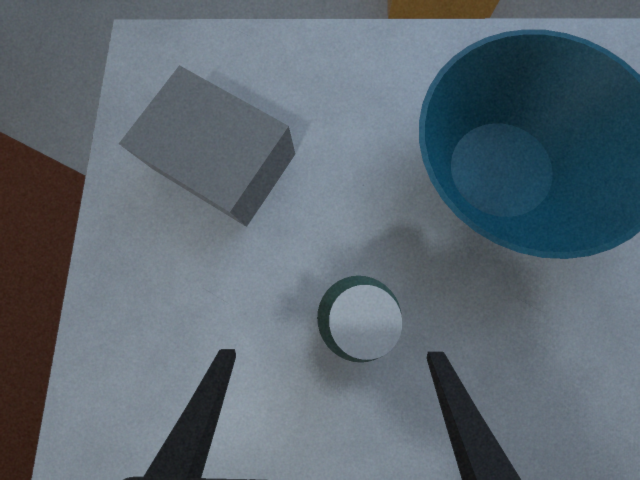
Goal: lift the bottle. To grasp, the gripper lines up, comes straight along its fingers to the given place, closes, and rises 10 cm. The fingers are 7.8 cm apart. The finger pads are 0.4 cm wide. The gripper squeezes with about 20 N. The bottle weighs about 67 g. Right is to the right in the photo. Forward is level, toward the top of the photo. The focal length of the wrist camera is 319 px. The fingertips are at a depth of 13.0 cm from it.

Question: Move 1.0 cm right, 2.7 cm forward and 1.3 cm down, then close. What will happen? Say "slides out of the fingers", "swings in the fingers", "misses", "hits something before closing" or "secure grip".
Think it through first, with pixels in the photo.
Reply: Open fingertips: (267, 288) and (436, 289)
Their height above the table: 6.7 cm
Way in: clear.
The fingers overlap it by 3.1 cm from their tips.
Width at the pads: 2.8 cm
Once gripped, the pads press on it head-on.
Weight: about 67 g
Center of mass: (355, 315)
The pads can hold that.
Answer: secure grip
